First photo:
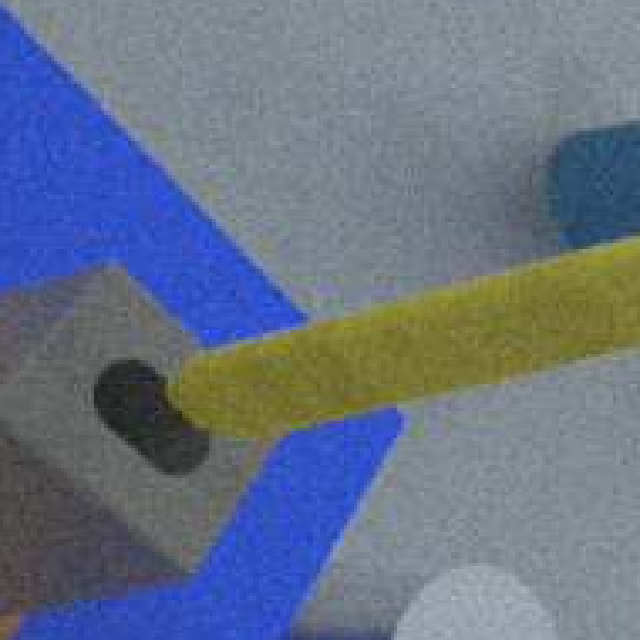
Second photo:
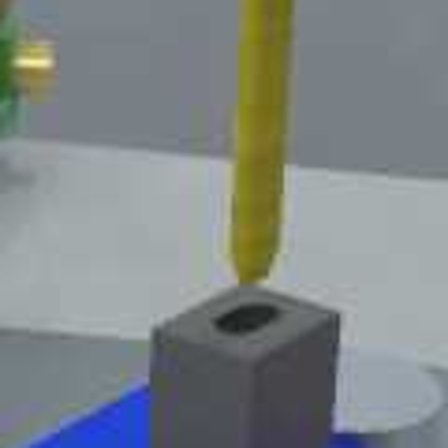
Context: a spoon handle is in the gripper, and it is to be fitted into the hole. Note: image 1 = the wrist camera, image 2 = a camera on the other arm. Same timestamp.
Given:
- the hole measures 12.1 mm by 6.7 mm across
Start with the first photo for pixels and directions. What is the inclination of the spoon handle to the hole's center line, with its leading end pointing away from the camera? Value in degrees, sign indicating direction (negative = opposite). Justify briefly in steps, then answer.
If it were straight, the spoon handle would be seen about 42° from end-on
It's seen about 41° from end-on
Its tail end leans 42 - 41 = 1° toward the camera, so its leading end points away from the camera
=> 1

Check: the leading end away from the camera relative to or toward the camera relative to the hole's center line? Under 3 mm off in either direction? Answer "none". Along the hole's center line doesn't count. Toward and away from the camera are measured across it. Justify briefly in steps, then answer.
The first photo: leading end at [192, 404], hole at [154, 417]
The second photo: leading end at [253, 278], hole at [248, 318]
Let g be the gap along the axis, d the offset away from the first photo's camera, and s the offset downward in the first photo
s ≈ -0.2 mm
In the first photo it looks 2.8 mm out along the axis: 0.65 g + 0.76 d = 2.8
In the second photo it looks 5.5 mm out along the axis: 0.92 g + 0.37 d + 0.13 s = 5.5
Solving: g = 6.9 mm, d = -2.2 mm
=> none
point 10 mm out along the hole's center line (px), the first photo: [244, 395]
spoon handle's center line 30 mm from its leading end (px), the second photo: [265, 63]
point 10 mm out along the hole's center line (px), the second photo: [251, 251]
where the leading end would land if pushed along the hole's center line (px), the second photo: [251, 324]
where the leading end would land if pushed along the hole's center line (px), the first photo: [130, 420]

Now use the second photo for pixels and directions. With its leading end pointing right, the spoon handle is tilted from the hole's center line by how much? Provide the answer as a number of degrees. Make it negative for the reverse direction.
0

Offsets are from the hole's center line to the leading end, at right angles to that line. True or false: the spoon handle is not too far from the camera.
True
